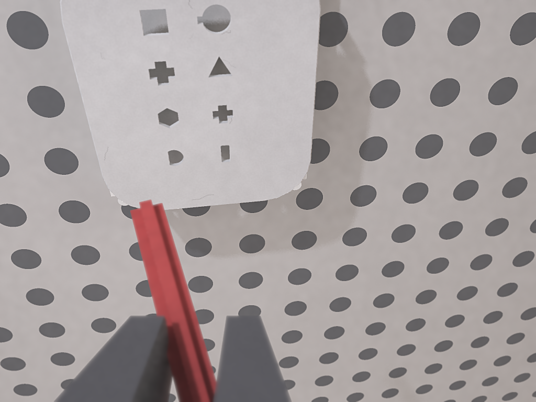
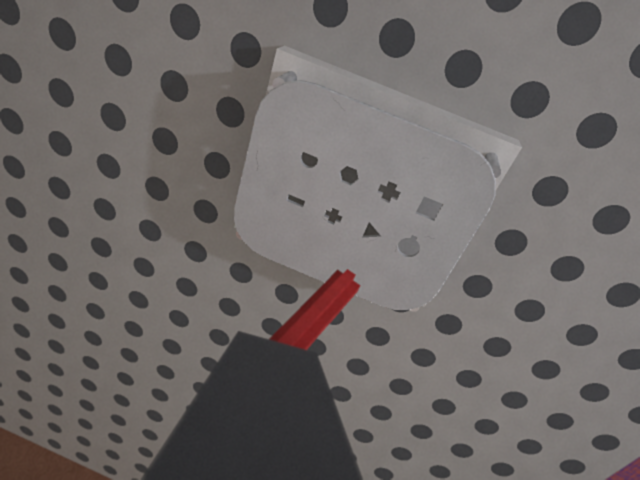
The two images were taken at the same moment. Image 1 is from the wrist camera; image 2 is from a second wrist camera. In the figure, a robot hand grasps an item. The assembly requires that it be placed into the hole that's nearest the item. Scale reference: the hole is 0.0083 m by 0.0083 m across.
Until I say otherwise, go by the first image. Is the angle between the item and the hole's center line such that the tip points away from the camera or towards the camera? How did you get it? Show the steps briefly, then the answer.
If it were straight, the item would be seen about 39° from end-on
It's seen about 55° from end-on
Its back end leans 55 - 39 = 16° away from the camera, so its tip points towards the camera
=> Towards

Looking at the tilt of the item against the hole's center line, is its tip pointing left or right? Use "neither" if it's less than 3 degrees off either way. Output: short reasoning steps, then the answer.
Tip at (146,209)
30 mm back along its center line: (180,330)
If it were straight, that would be at (139,314)
The difference has a component of 43.7 px right
At about 5.43 px/mm, that's 43.7 / 5.43 = 8.0 mm
Its back end leans asin(8.0 / 30) = 15° that way, so its tip points left
=> Left

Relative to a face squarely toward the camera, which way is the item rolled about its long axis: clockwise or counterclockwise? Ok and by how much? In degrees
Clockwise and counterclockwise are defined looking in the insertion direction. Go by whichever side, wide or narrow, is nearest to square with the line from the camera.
Clockwise, 2 degrees

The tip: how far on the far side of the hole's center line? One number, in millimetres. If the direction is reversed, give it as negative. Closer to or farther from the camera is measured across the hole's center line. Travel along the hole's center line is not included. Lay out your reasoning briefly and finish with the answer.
The first image: tip at (146,209), hole at (161,73)
The second image: tip at (348,280), hole at (388,192)
Let g be the gap along the axis, d the offset away from the first image's camera, and s the offset to the right in the first image
s ≈ -1.6 mm
In the first image it looks 30.3 mm out along the axis: 0.4 g + 0.92 d + 0.01 s = 30.3
In the second image it looks 24.1 mm out along the axis: 0.41 g - 0.29 d + 0.86 s = 24.1
Solving: g = 65.3 mm, d = 4.5 mm
=> 4.5

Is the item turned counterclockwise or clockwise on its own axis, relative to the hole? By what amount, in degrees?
Clockwise, 1 degree
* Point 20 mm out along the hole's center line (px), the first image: (160,101)
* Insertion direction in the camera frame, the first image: [-0.15, -0.61, 0.77]
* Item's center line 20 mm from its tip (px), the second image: (301,329)
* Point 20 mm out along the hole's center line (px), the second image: (382,215)
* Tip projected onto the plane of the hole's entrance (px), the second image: (381,182)
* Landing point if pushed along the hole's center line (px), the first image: (156,85)
